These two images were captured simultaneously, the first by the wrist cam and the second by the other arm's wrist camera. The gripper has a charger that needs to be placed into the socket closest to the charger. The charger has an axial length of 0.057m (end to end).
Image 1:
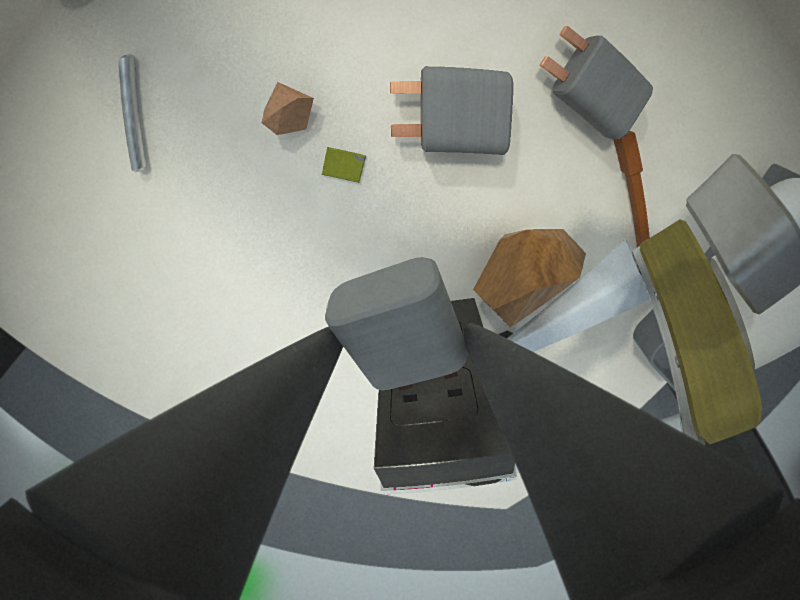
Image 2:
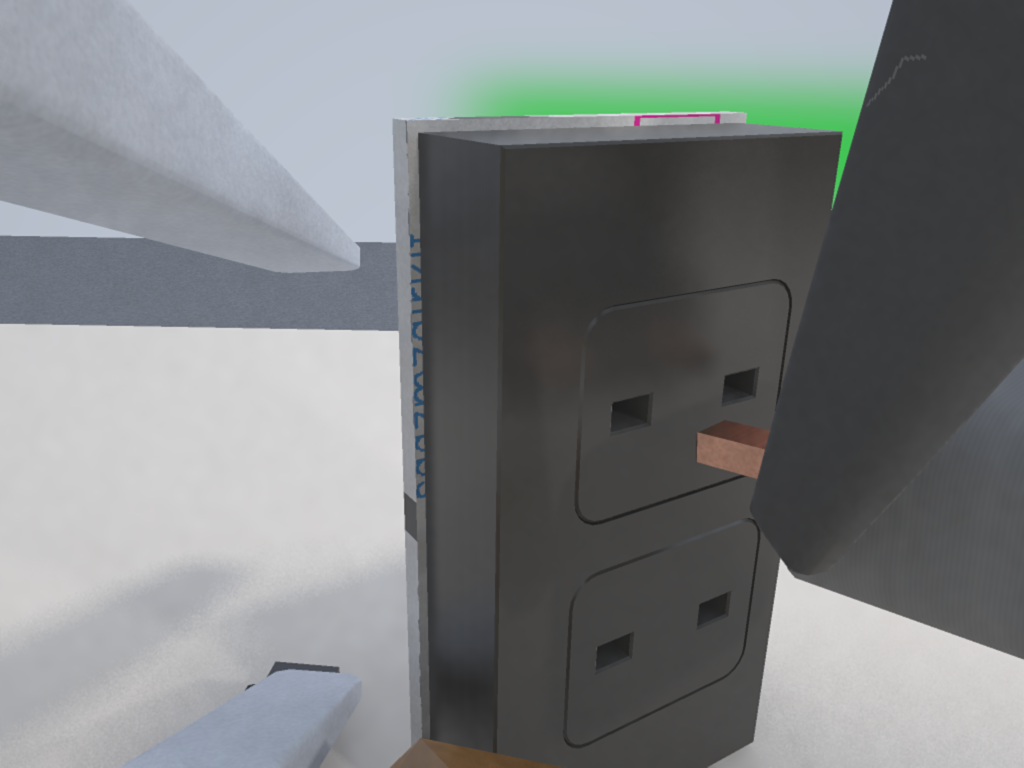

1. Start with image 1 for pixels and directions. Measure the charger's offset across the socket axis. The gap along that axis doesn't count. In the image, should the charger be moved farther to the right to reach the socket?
Yes

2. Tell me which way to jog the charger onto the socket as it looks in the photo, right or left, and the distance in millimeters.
Right, 0.8 millimeters

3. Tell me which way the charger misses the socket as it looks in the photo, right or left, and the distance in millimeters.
Left, 0.8 millimeters

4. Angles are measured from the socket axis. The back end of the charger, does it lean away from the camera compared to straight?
No

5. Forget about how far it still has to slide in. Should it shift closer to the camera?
No

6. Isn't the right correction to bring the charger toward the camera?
No

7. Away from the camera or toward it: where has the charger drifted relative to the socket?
Toward it

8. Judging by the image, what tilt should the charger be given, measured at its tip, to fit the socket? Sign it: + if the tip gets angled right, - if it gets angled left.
-12°

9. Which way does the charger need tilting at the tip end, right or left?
Left

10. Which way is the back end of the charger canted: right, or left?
It's canted left.
